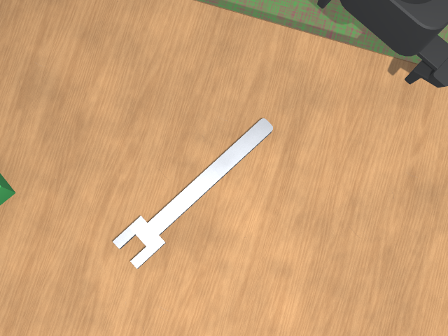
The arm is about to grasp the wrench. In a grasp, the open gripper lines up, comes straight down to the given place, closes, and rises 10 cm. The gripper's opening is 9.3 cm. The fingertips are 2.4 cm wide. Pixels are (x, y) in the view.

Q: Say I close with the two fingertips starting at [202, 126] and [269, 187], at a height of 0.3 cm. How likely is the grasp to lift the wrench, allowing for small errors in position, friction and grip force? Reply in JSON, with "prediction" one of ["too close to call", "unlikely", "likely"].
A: {"prediction": "likely"}
